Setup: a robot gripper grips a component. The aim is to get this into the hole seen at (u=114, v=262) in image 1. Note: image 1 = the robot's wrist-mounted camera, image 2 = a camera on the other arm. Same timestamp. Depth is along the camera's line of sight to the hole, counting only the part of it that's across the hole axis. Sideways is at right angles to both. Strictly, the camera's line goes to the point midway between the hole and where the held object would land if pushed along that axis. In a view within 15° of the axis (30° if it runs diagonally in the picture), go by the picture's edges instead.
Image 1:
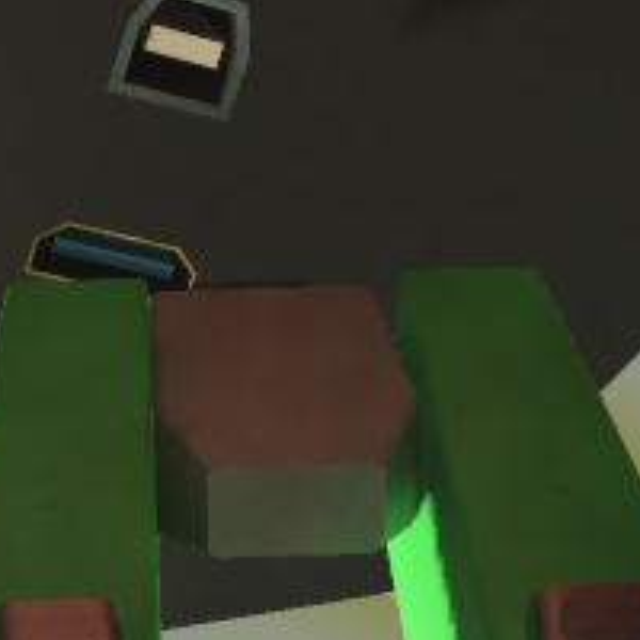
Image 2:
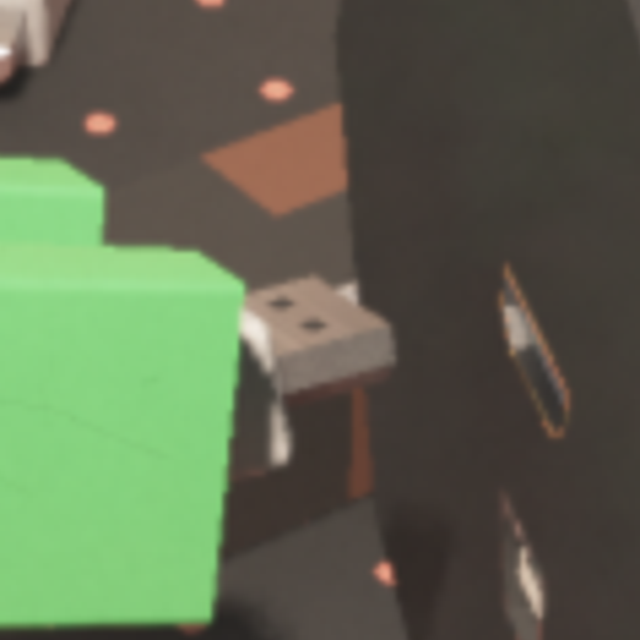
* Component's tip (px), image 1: (251, 305)
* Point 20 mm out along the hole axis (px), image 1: (151, 370)
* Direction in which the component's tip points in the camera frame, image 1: [-0.02, -0.39, 0.92]
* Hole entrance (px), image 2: (533, 360)
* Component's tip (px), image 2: (359, 330)
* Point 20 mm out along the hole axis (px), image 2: (246, 397)
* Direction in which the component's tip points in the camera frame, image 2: [0.89, -0.31, 0.34]
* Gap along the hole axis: 9.7 mm
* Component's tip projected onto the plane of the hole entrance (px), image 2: (493, 313)
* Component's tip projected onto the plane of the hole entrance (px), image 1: (227, 258)

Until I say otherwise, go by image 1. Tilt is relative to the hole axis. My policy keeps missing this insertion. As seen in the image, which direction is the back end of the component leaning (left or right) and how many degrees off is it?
Left, 6 degrees

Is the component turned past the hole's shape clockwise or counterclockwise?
counterclockwise

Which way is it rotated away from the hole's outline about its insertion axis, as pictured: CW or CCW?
CCW

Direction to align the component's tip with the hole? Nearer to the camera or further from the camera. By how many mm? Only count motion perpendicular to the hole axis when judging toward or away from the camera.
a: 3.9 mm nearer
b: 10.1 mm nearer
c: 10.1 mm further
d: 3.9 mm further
a

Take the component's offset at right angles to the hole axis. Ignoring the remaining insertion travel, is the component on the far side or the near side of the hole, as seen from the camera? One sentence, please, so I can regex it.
It is on the far side.

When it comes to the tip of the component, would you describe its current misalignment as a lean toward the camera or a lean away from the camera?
Away

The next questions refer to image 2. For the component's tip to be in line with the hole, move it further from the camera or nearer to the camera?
Nearer

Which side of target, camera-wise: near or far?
Far.
